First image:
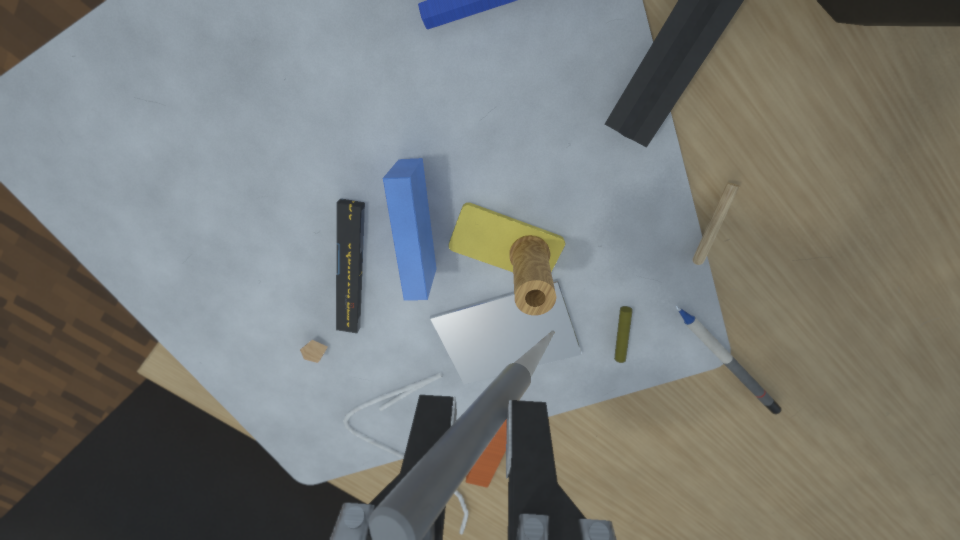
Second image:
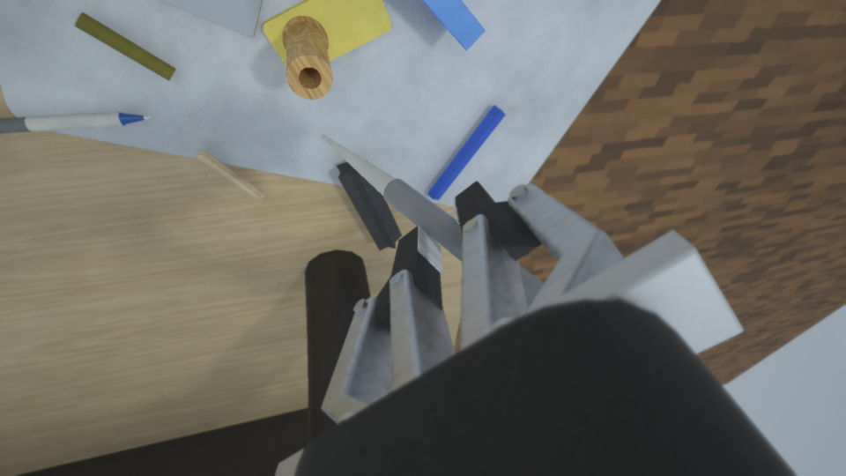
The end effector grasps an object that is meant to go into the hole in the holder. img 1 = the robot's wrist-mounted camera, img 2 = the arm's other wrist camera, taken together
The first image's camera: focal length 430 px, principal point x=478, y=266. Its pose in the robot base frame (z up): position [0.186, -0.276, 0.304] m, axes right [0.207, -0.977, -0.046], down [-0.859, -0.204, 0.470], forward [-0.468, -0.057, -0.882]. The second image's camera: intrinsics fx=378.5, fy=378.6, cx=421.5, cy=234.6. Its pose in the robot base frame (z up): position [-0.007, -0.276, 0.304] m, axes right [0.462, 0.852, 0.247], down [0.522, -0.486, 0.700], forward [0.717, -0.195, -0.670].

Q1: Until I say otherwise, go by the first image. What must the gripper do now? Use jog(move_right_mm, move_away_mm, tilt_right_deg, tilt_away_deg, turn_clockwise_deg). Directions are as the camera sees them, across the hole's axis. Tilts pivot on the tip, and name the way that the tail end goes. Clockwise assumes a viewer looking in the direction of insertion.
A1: jog(-6.2, 7.3, 17, 21, 0)
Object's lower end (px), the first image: x=552, y=332
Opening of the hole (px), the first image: x=535, y=298
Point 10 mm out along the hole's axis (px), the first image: x=536, y=308
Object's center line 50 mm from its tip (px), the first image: x=519, y=373
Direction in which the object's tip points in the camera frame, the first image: [0.39, -0.16, 0.91]
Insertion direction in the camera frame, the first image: [0.05, -0.47, 0.88]
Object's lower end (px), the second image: x=323, y=136
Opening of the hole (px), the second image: x=310, y=78
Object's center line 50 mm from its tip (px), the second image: x=388, y=186
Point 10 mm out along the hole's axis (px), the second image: x=311, y=86
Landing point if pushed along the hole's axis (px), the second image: x=317, y=95
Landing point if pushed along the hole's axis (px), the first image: x=544, y=285
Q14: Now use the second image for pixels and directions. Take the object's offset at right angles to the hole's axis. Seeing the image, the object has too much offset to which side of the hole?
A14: The right
